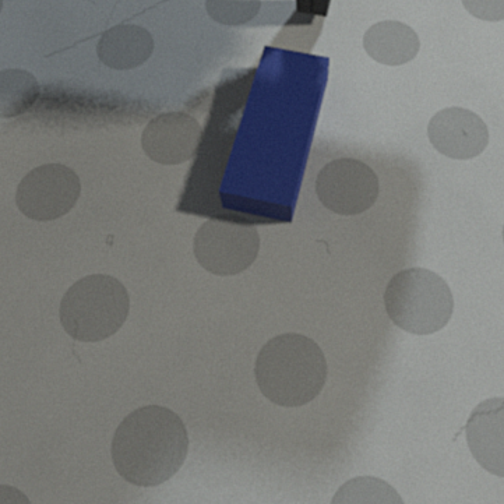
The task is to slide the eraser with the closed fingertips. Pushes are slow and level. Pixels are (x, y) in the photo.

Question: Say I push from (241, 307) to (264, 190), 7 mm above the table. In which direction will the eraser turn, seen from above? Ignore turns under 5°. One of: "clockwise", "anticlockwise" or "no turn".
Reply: no turn
